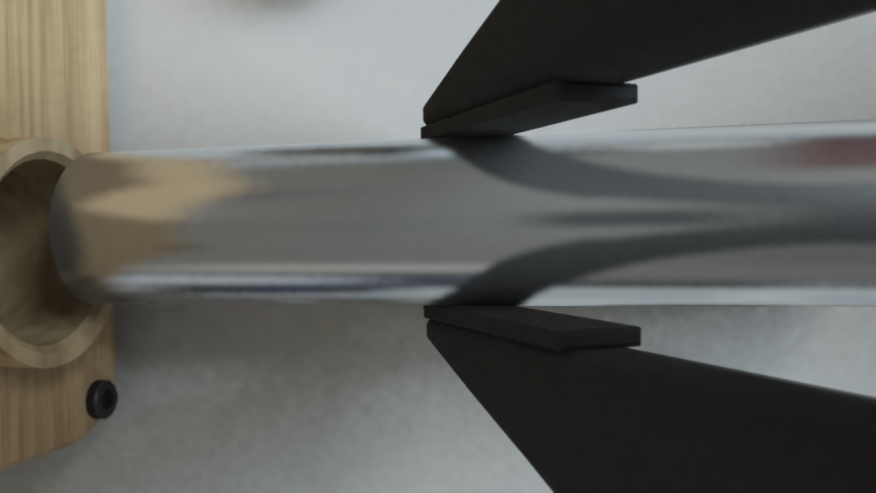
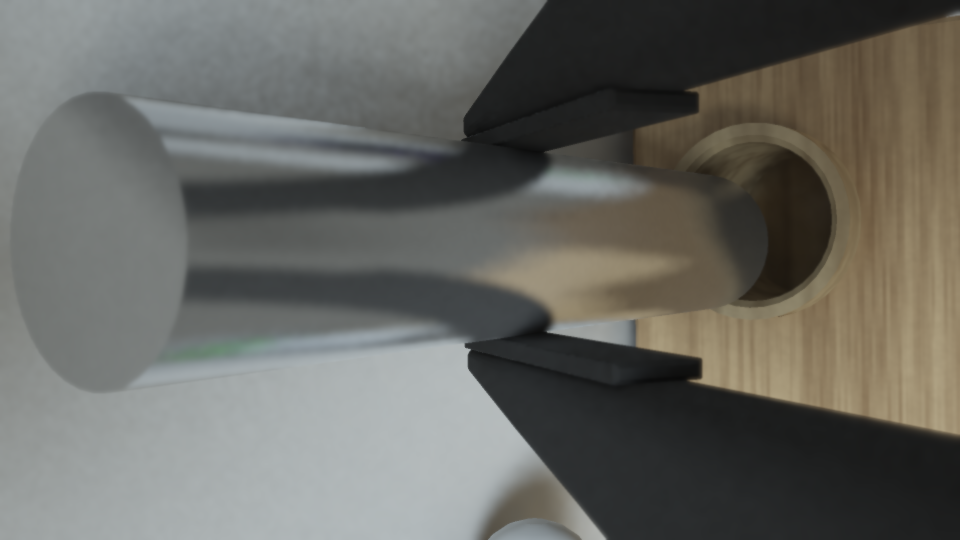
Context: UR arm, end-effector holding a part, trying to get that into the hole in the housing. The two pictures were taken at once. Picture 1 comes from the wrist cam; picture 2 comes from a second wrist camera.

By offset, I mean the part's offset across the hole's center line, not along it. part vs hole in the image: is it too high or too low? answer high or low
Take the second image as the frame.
low
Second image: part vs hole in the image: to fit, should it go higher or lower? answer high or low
high
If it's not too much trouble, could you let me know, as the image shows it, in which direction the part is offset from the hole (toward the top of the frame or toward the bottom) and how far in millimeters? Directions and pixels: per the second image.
Toward the bottom of the frame, 3.2 mm
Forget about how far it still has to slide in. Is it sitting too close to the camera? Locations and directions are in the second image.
No
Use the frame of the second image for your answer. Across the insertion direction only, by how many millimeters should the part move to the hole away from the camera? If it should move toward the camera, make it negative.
-6.2 mm
